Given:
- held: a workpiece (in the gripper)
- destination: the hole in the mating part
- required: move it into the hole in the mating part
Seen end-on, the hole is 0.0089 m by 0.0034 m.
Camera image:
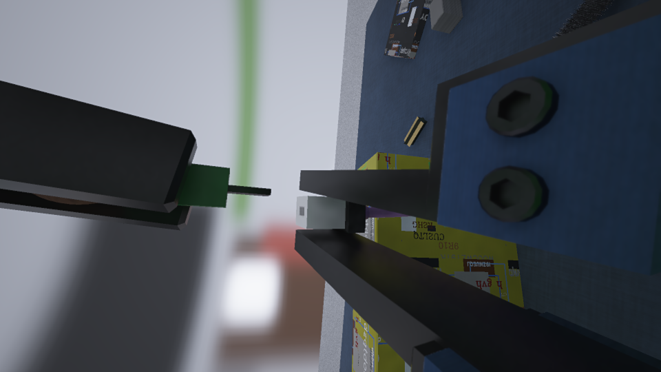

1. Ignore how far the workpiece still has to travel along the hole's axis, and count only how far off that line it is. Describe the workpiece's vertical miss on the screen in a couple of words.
Too far up

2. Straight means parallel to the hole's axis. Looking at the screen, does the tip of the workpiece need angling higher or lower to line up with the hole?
Higher
